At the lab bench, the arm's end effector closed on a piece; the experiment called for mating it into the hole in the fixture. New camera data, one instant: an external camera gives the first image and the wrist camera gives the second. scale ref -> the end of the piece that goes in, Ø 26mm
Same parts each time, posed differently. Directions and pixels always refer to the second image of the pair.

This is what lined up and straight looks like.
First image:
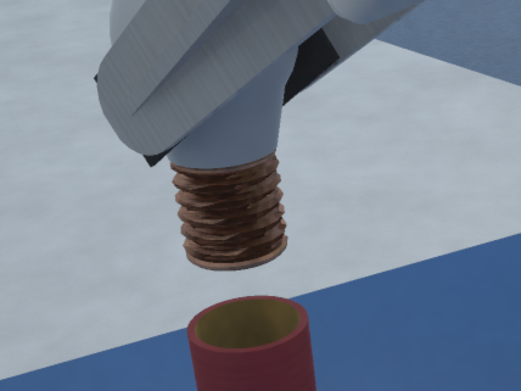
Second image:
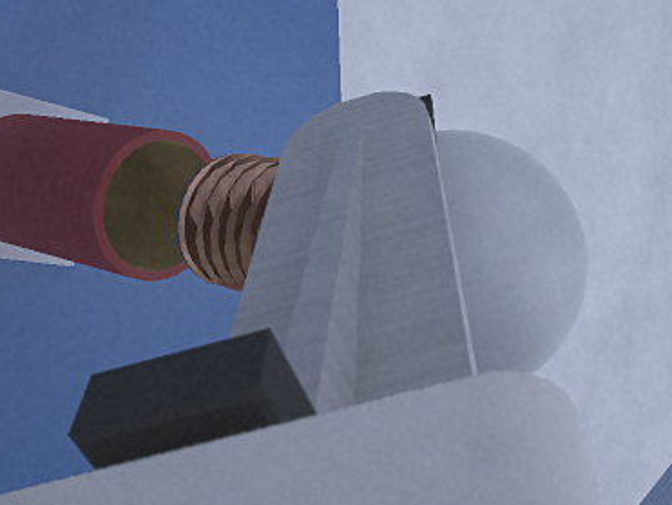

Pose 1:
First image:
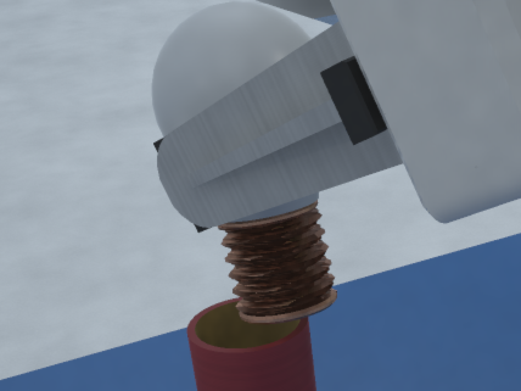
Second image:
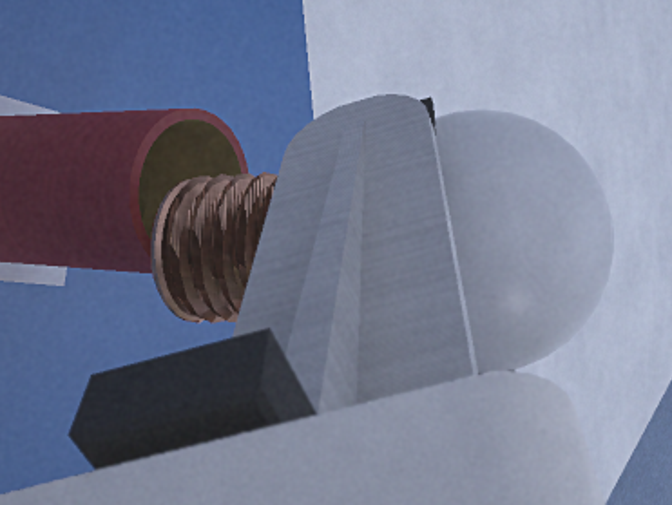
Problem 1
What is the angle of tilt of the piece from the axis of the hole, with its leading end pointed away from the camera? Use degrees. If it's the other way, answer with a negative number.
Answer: -11

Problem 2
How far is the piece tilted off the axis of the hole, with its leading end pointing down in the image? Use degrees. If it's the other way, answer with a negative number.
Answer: 4

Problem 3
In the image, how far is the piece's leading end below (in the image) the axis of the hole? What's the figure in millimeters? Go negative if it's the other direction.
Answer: 10.4
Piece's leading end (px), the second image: [189, 249]
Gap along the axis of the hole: 4.9 mm

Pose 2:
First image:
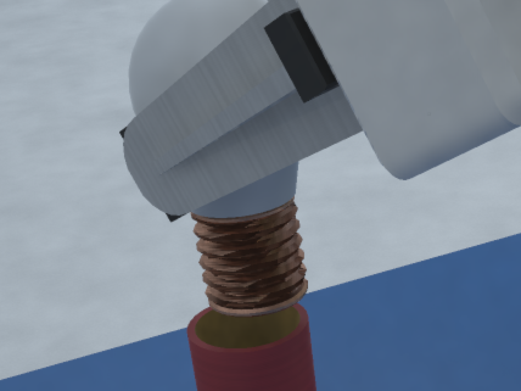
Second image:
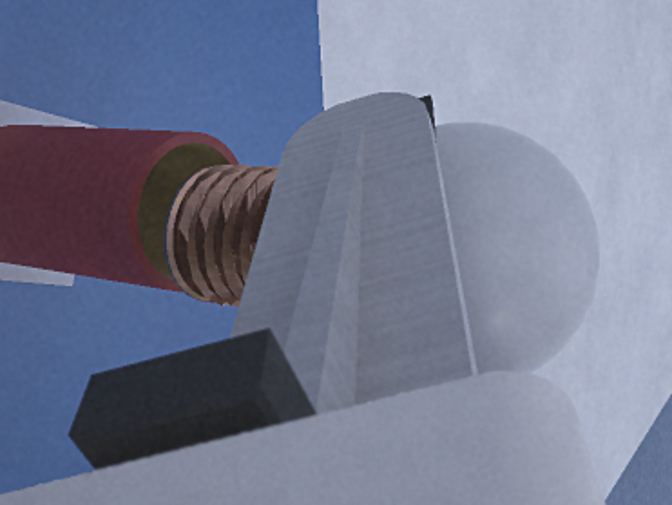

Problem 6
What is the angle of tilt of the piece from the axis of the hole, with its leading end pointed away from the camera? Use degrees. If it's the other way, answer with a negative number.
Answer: -2

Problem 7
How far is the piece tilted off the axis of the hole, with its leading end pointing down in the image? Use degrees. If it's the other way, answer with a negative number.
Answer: 2

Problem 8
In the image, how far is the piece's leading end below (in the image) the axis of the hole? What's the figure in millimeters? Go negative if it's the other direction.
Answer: 3.6
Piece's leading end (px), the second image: [210, 232]
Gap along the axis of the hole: 8.7 mm

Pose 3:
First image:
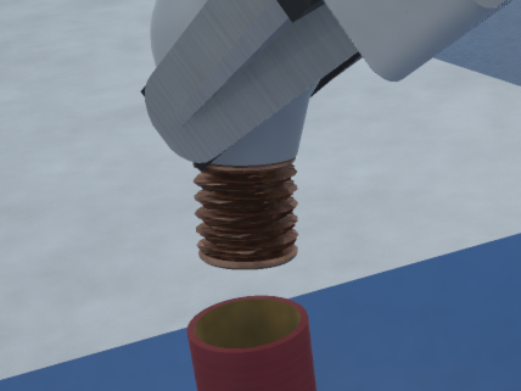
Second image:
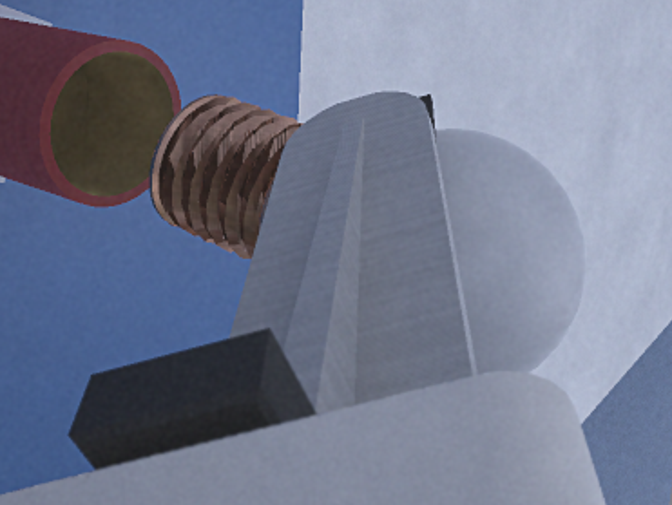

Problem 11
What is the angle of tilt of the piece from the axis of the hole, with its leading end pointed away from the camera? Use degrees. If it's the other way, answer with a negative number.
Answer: -7

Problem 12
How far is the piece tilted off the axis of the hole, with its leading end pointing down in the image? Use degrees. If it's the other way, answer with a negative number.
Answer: -5

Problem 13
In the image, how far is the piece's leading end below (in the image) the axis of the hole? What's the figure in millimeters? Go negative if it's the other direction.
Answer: 2.3
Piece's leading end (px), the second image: [198, 159]
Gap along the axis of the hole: 15.5 mm

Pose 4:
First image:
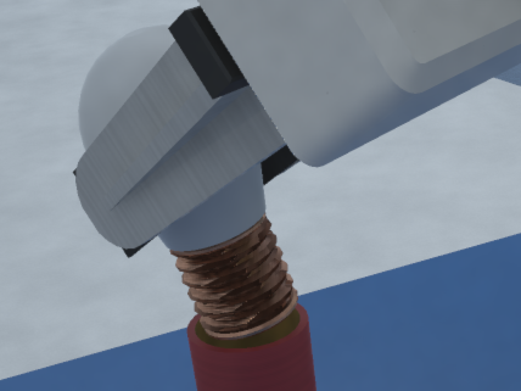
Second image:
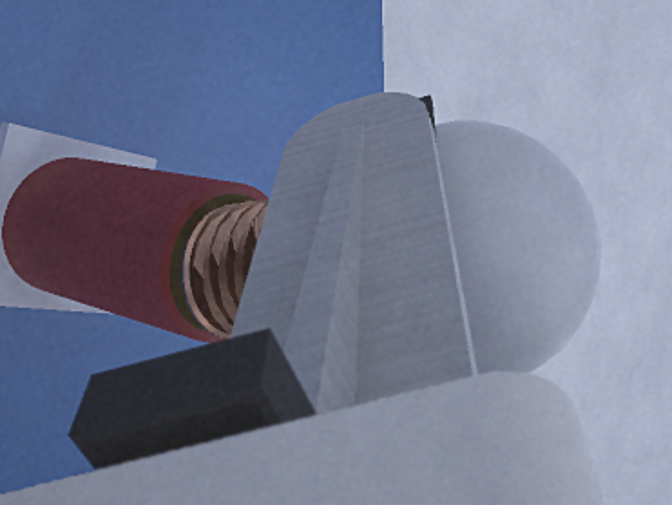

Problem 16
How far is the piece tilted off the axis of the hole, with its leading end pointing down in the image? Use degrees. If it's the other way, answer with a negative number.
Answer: 13

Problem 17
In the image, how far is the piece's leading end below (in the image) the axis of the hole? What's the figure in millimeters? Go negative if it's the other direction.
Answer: 1.6
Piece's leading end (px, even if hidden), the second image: [230, 272]
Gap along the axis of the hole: 2.8 mm
